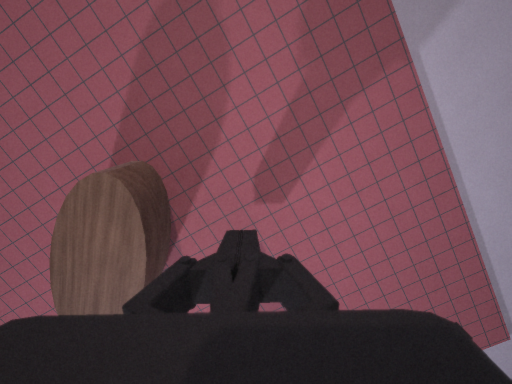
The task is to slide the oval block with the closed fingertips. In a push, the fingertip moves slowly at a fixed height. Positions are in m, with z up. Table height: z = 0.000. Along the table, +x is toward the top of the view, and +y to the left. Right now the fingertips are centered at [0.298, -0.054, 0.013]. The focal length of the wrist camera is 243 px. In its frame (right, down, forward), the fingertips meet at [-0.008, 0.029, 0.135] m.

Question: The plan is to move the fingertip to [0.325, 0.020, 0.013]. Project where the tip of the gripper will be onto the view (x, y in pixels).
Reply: [100, 196]

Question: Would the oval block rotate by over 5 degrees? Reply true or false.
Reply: true

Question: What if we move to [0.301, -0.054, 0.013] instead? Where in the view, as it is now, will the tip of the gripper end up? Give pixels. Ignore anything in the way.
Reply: [242, 237]

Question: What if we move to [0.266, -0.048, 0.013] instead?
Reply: [233, 291]
